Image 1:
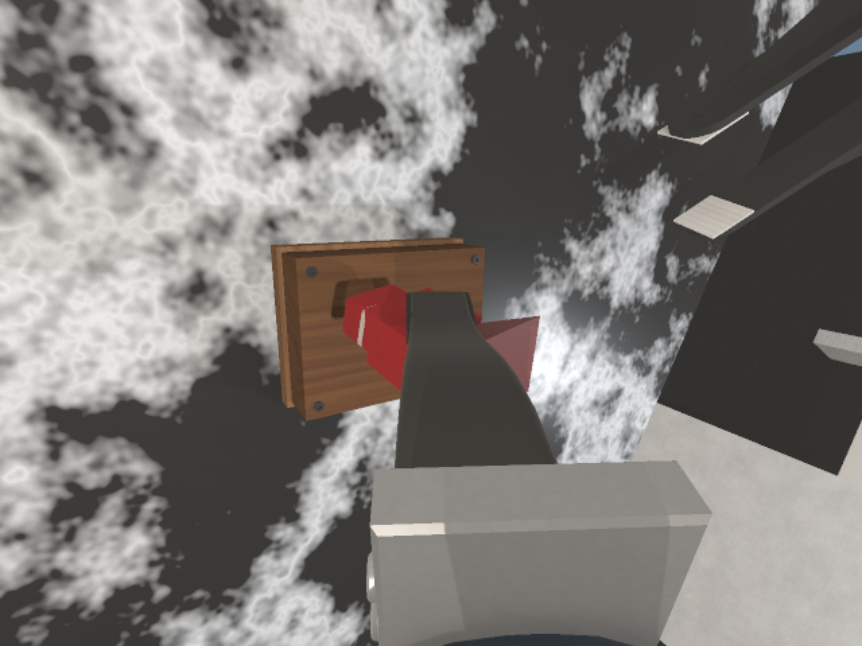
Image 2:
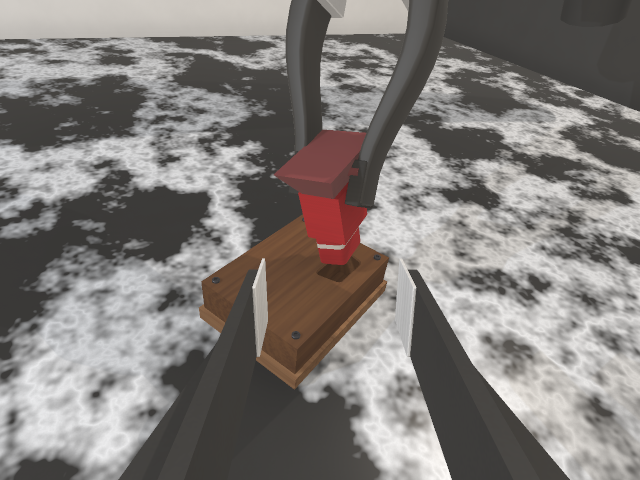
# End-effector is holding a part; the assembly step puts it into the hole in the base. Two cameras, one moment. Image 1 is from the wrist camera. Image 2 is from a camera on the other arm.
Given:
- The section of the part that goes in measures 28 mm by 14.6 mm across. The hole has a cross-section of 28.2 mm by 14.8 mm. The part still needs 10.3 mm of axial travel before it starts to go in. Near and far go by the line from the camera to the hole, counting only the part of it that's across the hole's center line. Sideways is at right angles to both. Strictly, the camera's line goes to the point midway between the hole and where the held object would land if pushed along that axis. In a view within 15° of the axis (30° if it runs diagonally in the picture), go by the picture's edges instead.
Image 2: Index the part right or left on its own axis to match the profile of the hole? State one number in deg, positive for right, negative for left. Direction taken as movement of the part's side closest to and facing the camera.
-8

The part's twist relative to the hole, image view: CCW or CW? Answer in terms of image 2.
CCW

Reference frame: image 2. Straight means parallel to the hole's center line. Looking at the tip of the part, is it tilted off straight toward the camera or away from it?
Away

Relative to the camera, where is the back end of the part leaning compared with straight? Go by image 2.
Toward the camera

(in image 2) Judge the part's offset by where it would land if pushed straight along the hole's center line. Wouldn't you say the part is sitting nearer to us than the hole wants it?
No

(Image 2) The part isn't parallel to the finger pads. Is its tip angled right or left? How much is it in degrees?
Right, 2°

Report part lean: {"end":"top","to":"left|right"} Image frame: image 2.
{"end":"top","to":"left"}
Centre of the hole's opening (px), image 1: [364, 297]
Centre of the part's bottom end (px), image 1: [371, 306]
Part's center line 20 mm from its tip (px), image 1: [401, 326]
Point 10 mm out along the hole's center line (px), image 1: [374, 302]
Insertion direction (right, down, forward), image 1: [-0.52, -0.23, 0.82]
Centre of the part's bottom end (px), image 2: [342, 250]
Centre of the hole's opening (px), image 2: [340, 266]
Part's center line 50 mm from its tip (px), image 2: [330, 175]
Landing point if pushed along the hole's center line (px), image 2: [340, 264]
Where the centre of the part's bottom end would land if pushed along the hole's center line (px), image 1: [360, 301]
